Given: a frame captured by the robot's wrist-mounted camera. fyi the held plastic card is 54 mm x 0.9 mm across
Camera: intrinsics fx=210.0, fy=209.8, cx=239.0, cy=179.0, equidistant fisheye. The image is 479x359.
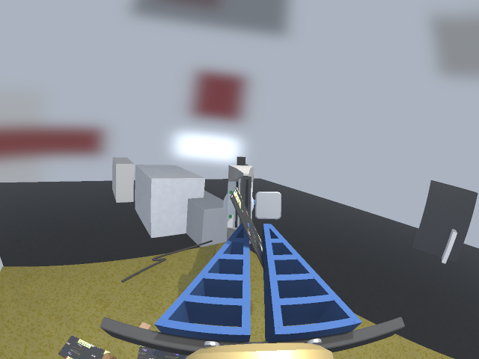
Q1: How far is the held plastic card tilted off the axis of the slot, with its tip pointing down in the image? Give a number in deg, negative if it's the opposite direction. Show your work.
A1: Tip at (248, 214)
50 mm back along its center line: (250, 227)
If it were straight, that would be at (256, 220)
The difference has a component of 7.5 px down in the image
At about 1.46 px/mm, that's 7.5 / 1.46 = 5.1 mm
Its rear end leans asin(5.1 / 50) = 6° that way, so its tip points up in the image
Answer: -6

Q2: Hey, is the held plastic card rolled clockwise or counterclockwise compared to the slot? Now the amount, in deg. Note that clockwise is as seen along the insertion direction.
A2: counterclockwise, 26 degrees

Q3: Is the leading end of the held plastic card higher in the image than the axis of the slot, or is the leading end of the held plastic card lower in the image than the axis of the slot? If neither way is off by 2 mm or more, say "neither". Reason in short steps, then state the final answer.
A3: Tip at (248, 214), slot at (246, 208)
Gap along the axis ≈ 12.8 mm
Pushed straight in, it lands at (247, 213)
Its miss has a component of 5.1 px down in the image
Scale that way ≈ 1.03 px/mm
Offset = 5.1 / 1.03 = 5.0 mm
Answer: lower

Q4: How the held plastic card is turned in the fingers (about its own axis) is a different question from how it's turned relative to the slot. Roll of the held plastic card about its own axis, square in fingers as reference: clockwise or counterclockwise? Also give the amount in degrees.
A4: counterclockwise, 26 degrees

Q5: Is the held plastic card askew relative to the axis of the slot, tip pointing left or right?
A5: right

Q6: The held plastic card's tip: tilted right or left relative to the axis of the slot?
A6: right
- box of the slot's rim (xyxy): [244, 179, 248, 236]
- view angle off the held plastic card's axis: 11 degrees
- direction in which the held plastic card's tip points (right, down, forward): [0.02, -0.02, 1.00]
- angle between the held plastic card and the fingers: 29 degrees
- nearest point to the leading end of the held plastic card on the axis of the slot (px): (247, 208)
